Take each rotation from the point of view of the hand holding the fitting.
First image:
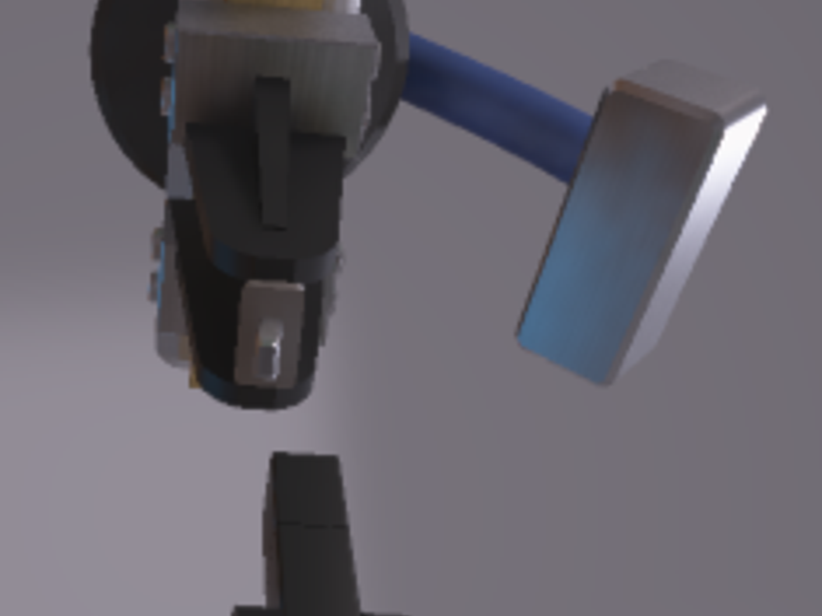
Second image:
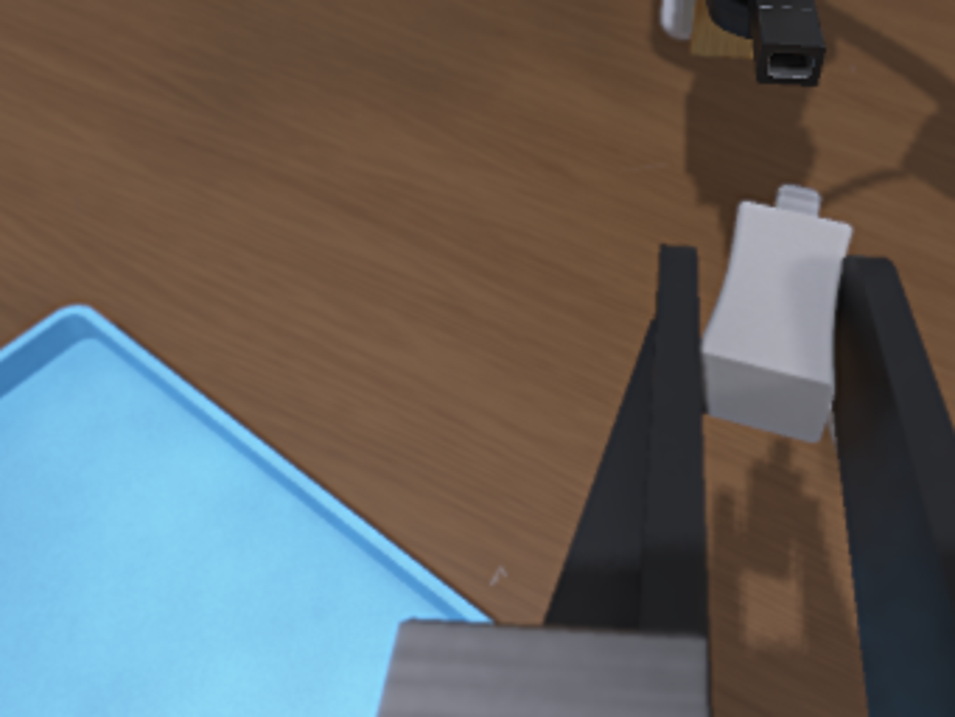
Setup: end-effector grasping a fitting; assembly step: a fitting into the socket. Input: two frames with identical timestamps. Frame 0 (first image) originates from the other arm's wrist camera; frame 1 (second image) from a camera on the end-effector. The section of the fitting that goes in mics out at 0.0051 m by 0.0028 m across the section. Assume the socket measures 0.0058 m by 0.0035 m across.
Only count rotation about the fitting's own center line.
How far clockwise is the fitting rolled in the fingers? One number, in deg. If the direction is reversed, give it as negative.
3
